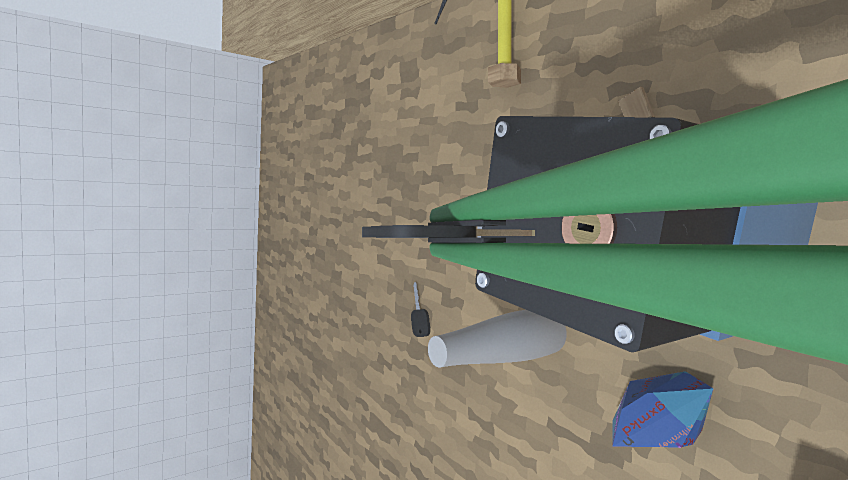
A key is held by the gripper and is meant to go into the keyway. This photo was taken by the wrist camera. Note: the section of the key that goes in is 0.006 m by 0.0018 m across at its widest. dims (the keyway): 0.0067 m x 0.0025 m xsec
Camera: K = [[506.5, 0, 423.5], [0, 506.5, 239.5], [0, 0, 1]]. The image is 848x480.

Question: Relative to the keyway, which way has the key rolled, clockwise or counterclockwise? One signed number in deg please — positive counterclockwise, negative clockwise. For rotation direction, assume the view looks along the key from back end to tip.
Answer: 11

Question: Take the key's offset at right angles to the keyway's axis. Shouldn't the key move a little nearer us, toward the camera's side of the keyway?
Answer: No

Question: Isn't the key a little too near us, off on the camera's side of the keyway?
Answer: Yes

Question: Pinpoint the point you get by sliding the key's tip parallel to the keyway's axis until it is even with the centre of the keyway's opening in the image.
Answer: [601, 232]

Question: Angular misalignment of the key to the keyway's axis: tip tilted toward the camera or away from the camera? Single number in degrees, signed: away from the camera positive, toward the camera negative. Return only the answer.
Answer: -7

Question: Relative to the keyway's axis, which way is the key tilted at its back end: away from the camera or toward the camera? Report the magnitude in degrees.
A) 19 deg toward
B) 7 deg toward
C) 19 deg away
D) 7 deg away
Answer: D

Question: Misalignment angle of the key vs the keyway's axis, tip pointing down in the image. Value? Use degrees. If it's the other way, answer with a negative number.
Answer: 1

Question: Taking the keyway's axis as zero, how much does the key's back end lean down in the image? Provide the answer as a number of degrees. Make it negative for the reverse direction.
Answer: -1

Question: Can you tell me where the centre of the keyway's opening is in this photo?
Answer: [585, 227]

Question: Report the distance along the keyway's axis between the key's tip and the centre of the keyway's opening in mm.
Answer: 34.8 mm

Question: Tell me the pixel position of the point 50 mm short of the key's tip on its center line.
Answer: [379, 231]

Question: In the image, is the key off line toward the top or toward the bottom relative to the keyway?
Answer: Toward the bottom

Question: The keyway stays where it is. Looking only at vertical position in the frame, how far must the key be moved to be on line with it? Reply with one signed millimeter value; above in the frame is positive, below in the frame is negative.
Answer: +1.7 mm

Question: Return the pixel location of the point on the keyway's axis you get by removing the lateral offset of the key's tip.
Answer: [516, 227]

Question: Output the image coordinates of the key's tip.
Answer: [532, 233]

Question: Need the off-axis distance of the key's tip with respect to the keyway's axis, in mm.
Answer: 6.5 mm
